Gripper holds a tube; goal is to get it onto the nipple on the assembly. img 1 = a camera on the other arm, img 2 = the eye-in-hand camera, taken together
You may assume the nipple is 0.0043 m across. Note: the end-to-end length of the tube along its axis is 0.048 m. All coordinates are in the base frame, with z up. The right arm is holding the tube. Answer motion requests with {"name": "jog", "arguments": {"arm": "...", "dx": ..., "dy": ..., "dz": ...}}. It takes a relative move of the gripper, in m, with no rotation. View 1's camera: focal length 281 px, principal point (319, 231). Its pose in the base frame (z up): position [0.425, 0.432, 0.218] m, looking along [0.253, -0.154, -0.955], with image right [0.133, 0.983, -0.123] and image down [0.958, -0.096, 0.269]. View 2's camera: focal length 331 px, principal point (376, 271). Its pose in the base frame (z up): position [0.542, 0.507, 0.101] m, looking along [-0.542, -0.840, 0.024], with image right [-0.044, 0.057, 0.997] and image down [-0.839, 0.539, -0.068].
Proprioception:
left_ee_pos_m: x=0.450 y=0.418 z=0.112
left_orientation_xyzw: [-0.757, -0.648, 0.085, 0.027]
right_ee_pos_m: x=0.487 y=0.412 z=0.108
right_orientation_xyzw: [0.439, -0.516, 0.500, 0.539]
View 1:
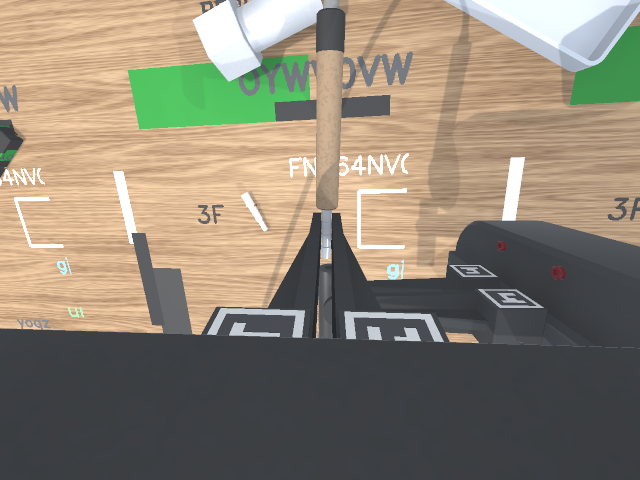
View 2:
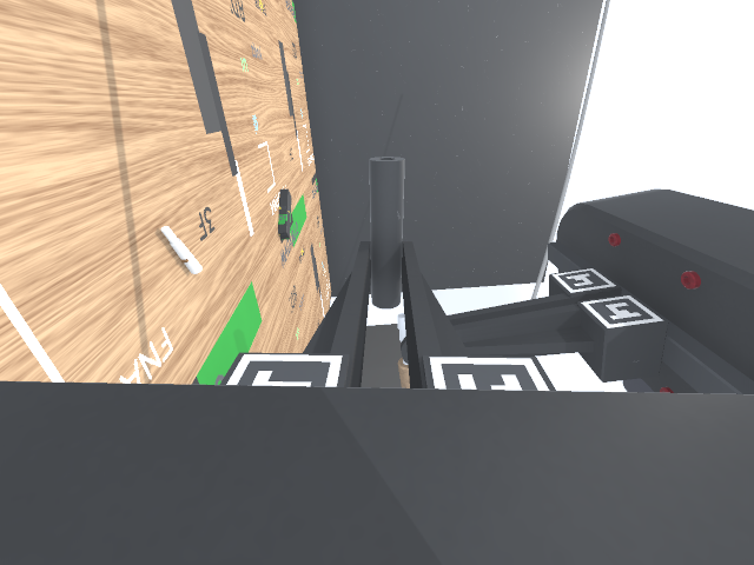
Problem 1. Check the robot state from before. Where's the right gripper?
x=0.487 y=0.412 z=0.108
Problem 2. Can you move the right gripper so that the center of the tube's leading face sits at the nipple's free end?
{"name": "jog", "arguments": {"arm": "right", "dx": -0.007, "dy": 0.000, "dz": 0.006}}
